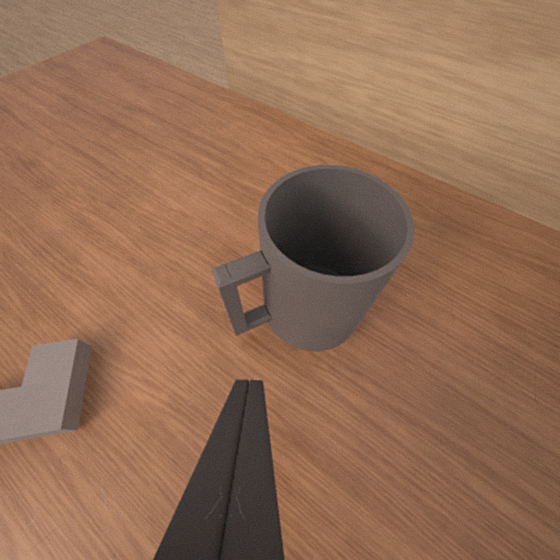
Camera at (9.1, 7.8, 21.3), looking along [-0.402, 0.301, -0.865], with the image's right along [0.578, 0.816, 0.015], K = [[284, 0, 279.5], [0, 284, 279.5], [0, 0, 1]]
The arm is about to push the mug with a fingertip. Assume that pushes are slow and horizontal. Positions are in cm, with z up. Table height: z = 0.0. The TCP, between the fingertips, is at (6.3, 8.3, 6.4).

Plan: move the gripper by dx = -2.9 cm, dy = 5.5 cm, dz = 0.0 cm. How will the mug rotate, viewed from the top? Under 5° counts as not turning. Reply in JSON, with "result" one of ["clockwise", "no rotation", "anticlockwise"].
{"result": "no rotation"}

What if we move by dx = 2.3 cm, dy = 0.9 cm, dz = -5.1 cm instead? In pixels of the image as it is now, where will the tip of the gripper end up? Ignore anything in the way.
(287, 421)

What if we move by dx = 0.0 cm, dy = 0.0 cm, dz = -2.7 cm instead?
(253, 393)

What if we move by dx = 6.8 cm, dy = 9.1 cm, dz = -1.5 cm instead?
(460, 396)

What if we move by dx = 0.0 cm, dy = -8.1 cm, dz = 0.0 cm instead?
(82, 504)

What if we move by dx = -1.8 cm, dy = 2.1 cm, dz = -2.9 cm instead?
(265, 349)

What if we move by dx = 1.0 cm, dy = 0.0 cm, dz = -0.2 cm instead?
(260, 402)
